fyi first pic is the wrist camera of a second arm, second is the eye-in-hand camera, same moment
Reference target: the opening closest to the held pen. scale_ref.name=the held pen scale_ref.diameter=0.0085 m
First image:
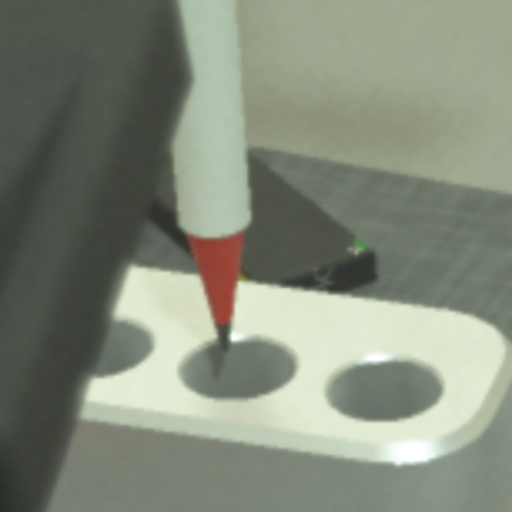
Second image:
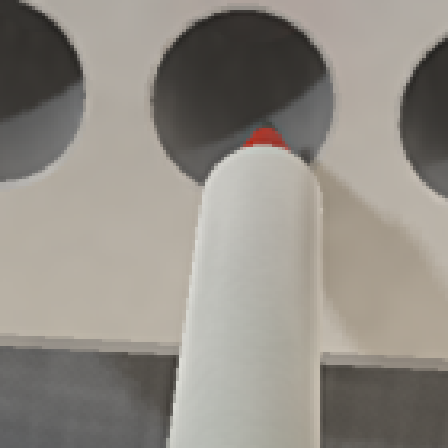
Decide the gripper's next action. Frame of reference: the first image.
It's lined up and straight, so slide it straight in.
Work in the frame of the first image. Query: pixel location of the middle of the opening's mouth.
(238, 366)
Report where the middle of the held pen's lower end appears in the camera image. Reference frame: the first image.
(225, 350)
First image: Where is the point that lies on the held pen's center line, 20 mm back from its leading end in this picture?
(214, 213)
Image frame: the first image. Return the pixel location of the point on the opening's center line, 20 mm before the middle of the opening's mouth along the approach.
(228, 229)
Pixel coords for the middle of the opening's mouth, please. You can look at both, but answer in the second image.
(242, 105)
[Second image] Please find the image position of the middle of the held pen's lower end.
(267, 126)
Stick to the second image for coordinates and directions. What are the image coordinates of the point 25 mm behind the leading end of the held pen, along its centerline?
(259, 234)
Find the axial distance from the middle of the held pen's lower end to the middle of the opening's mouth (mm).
1.5
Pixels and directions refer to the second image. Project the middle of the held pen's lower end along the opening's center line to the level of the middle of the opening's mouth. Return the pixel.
(267, 120)
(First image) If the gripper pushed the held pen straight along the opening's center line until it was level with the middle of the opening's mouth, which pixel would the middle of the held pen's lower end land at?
(226, 360)
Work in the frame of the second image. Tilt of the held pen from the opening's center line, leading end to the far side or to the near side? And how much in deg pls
0 degrees
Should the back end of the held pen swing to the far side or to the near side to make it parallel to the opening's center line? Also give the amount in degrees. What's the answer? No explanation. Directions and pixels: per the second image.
0 degrees
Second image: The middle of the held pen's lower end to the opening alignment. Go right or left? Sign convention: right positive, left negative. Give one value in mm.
-2.1
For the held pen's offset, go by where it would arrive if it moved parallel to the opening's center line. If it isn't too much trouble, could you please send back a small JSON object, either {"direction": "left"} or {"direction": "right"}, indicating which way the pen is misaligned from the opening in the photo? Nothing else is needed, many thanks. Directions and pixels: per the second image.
{"direction": "right"}
